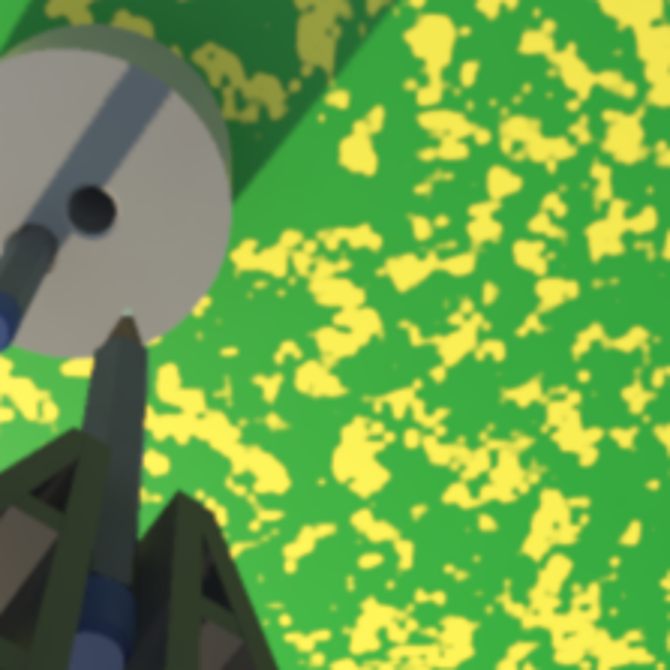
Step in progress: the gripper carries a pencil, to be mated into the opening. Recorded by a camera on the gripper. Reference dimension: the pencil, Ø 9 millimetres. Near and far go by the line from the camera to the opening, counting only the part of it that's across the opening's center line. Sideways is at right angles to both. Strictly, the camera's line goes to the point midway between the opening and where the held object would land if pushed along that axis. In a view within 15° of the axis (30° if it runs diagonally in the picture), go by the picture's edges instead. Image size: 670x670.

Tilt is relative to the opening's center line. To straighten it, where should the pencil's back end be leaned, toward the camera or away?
It should be leaned toward the camera.
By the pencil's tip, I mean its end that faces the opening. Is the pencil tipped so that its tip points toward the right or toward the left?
Its tip points toward the left.
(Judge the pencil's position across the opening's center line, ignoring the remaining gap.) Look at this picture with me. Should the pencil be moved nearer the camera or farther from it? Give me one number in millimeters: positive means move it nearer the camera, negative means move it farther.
+1.8 mm
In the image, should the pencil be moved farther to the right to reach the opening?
No
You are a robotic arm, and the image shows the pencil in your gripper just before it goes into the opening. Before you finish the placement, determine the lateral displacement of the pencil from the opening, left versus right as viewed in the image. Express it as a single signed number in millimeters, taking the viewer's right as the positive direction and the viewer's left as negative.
+11.6 mm
